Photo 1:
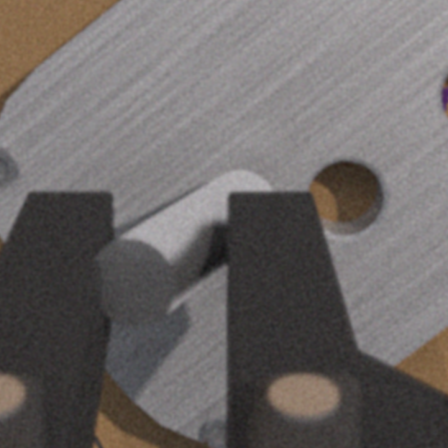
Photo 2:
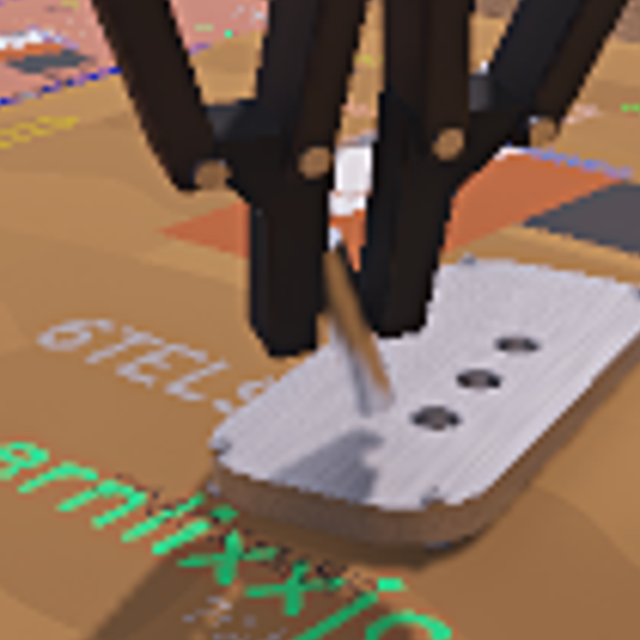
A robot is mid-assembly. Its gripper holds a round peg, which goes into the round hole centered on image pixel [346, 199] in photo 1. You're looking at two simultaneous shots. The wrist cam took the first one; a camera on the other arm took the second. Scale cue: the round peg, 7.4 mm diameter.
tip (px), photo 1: (242, 206)
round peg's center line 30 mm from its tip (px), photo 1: (132, 283)
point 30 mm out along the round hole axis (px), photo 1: (376, 275)
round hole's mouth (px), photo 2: (435, 417)
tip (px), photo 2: (374, 403)
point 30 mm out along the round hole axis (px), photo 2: (438, 243)
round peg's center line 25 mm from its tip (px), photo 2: (328, 269)
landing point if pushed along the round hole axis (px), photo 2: (374, 429)
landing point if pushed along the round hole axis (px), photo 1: (241, 196)

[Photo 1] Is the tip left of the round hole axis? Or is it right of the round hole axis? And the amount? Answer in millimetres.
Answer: left, 10.8 mm

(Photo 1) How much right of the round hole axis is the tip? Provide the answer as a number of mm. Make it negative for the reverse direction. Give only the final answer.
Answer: -10.8

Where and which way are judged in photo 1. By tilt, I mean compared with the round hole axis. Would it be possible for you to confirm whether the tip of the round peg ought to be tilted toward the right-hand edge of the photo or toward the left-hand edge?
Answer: It ought to be tilted toward the left-hand edge.

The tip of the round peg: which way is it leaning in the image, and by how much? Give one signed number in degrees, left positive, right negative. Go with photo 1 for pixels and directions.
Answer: -18°

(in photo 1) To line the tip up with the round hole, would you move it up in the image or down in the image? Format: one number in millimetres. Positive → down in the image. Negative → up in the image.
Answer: 0.3

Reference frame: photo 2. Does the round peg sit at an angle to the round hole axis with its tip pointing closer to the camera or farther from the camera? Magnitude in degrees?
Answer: farther, 8 deg

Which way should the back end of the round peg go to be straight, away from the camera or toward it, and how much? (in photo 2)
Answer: Away from the camera, 8 degrees.
